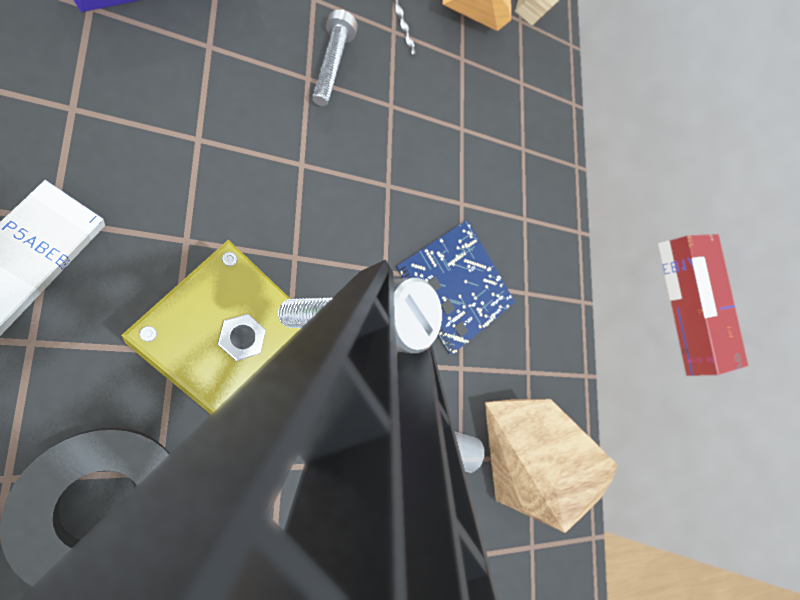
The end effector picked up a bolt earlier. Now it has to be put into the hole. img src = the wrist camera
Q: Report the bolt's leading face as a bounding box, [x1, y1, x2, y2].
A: [277, 299, 301, 327]

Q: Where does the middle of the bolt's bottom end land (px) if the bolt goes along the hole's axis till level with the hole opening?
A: (255, 331)

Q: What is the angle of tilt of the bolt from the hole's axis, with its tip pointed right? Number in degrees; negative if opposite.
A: -16.9

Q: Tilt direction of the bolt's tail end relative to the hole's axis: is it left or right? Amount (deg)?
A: 16.9 degrees right

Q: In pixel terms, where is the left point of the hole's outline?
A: (229, 336)

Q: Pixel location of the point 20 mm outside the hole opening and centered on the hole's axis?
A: (253, 331)

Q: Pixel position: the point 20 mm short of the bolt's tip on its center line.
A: (333, 314)

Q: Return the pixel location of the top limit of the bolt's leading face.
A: (291, 299)

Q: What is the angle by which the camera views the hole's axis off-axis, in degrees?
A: 10.8

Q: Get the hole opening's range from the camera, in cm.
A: 18.1 cm

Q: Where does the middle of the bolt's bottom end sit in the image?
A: (290, 313)

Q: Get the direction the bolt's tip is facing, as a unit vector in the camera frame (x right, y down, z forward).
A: [-0.69, 0.01, 0.72]

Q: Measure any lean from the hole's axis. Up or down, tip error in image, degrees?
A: Up 6.7°

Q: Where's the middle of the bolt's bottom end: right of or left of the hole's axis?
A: right

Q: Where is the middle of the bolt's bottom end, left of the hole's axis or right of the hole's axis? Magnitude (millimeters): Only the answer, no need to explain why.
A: 4 mm right

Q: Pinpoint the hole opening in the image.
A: (242, 336)

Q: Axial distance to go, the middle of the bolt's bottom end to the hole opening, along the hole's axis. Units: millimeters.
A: Can't tell exactly from nearly end-on: probably 40 to 59 mm. A side view would settle it.

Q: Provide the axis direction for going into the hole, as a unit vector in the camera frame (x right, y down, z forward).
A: [-0.46, 0.16, 0.87]

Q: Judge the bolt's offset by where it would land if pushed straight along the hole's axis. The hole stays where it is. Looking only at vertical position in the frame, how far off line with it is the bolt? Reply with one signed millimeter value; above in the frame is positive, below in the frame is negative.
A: +2 mm

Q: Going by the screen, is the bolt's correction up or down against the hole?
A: The correction is down on the screen.

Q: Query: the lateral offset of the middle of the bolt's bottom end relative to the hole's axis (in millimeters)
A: 5
